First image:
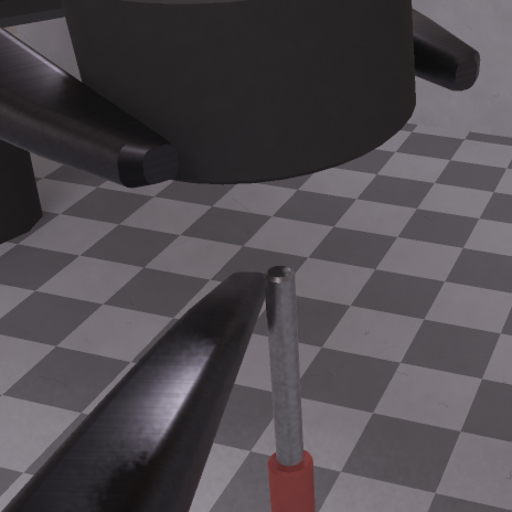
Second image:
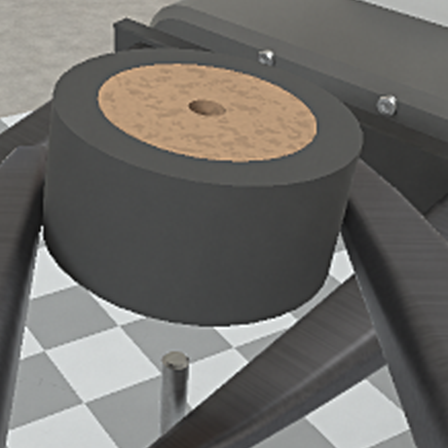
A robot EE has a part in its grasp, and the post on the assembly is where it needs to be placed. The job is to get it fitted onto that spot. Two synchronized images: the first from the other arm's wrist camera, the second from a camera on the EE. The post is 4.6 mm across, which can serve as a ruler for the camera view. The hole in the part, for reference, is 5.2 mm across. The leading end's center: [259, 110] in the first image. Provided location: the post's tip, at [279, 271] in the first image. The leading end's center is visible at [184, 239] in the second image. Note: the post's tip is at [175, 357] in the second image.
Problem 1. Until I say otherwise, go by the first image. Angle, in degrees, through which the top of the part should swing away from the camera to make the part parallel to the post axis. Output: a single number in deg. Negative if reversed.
3
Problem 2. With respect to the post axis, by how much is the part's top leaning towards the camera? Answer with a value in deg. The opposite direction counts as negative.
3
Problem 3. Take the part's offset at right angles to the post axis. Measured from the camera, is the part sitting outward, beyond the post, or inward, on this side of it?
Outward
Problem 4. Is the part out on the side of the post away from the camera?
Yes
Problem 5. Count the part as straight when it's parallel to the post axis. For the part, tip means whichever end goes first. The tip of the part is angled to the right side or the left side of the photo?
It is angled to the right side.
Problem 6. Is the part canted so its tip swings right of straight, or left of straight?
Right
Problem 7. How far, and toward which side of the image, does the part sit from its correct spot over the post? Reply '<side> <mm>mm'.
left 1.4mm
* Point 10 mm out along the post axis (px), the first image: [275, 210]
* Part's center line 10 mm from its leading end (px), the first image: [248, 39]
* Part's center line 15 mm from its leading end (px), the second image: [199, 151]
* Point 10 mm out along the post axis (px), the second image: [178, 308]
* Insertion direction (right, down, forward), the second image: [-0.02, 0.87, 0.48]
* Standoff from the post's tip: 24.4 mm
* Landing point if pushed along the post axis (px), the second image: [177, 366]
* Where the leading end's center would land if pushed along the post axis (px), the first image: [269, 266]
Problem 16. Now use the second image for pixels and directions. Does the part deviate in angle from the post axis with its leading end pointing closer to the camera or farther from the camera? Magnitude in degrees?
1 degree closer
